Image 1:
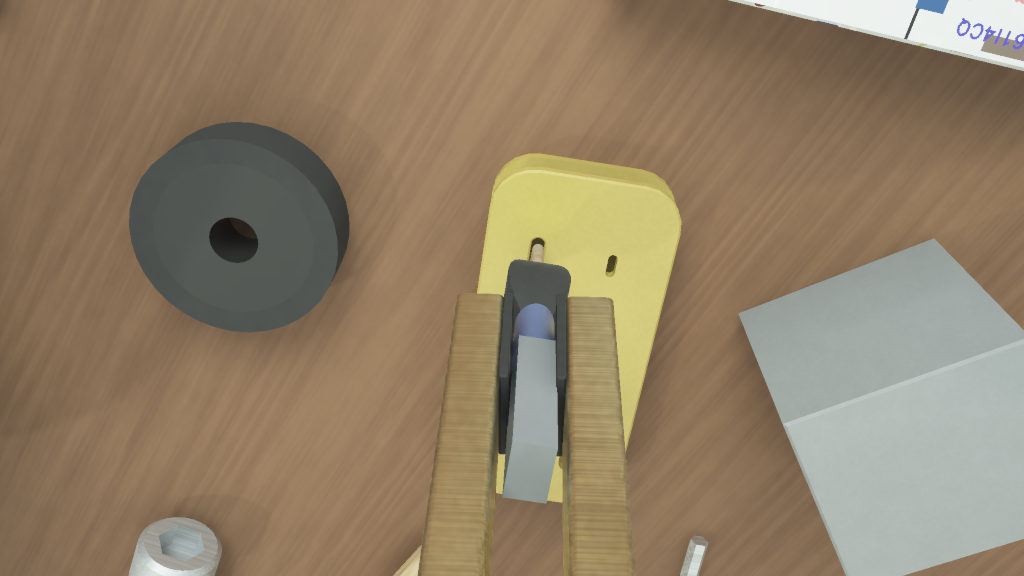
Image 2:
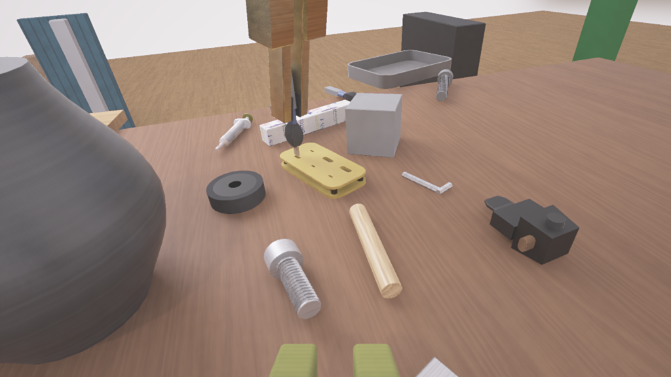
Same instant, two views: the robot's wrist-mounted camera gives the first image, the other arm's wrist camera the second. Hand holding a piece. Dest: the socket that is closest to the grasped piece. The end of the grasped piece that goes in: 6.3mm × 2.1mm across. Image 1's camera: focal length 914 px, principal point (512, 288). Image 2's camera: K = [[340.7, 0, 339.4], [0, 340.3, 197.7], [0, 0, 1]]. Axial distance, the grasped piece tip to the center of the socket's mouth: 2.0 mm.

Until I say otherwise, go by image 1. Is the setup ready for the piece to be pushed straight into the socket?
Yes. It's lined up and straight, so push it straight in.
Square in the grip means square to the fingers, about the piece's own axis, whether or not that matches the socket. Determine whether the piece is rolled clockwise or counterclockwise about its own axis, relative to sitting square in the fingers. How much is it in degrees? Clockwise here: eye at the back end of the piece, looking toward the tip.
8° clockwise
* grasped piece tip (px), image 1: (536, 258)
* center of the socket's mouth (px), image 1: (536, 254)
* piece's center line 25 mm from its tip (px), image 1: (534, 320)
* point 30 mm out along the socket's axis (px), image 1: (533, 330)
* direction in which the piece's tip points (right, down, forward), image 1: [0.04, -0.43, 0.90]
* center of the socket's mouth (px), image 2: (297, 156)
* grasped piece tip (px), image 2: (297, 154)
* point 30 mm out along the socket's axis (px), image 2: (292, 121)
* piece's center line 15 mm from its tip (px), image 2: (294, 137)
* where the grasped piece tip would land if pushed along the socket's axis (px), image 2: (297, 156)
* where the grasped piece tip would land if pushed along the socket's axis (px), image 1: (536, 254)
